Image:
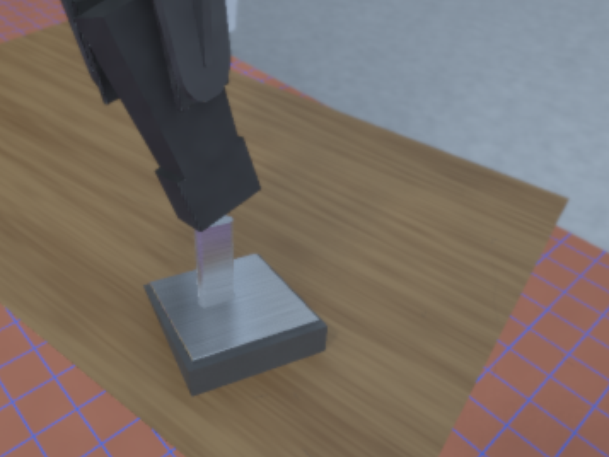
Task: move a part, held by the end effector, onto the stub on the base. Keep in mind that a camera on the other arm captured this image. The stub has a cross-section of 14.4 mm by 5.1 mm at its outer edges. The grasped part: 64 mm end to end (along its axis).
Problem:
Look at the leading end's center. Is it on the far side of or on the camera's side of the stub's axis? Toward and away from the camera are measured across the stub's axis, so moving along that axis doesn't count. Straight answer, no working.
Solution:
Camera's side
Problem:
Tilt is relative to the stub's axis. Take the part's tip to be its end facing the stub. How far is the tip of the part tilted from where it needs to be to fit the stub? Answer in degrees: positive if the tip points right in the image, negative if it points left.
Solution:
+18°
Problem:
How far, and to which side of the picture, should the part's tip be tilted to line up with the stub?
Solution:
18° to the left
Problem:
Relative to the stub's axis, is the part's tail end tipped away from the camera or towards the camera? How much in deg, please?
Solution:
5 degrees towards
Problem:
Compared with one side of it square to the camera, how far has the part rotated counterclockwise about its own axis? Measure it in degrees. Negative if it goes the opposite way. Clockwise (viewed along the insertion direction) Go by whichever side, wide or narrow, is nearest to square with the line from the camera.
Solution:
22
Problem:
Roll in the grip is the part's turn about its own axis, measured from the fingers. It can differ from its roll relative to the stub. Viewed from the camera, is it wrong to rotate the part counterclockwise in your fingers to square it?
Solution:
No
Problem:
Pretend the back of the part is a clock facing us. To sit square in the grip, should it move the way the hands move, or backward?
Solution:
It should move backward, 18°.
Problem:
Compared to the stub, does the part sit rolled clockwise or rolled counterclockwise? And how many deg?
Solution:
9 degrees counterclockwise
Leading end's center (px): [218, 203]
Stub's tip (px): [213, 222]
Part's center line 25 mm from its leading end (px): [189, 135]
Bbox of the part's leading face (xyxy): [176, 177, 263, 233]
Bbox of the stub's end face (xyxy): [193, 216, 232, 229]
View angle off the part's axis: 60 degrees
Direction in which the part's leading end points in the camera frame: [0.36, 0.69, 0.62]
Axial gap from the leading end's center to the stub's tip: 8.4 mm
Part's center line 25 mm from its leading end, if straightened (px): [216, 127]
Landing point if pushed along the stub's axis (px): [219, 226]
